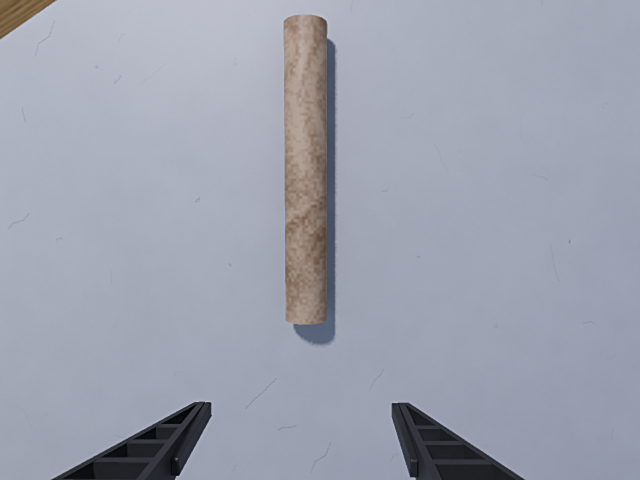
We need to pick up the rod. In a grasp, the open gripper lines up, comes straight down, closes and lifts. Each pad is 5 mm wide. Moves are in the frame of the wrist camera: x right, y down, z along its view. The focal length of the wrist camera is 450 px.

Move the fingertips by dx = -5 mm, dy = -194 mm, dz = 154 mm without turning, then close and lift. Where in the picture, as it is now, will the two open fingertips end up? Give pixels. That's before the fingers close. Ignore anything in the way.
[258, 46] and [349, 45]

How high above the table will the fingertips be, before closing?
16 mm

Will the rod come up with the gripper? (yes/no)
yes

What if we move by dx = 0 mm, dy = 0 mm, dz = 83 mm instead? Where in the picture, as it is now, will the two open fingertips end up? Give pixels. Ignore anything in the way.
[249, 350] and [366, 351]

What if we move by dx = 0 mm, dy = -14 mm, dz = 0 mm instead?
[211, 370] and [391, 370]

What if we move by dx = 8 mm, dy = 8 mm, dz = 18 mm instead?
[242, 411] and [403, 412]

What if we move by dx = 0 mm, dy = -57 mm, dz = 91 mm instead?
[251, 244] and [365, 244]

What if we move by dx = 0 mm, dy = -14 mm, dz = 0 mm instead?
[211, 368] and [391, 368]

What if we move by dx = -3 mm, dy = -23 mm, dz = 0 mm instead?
[202, 344] and [382, 344]

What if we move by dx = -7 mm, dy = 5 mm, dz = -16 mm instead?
[177, 442] and [376, 443]
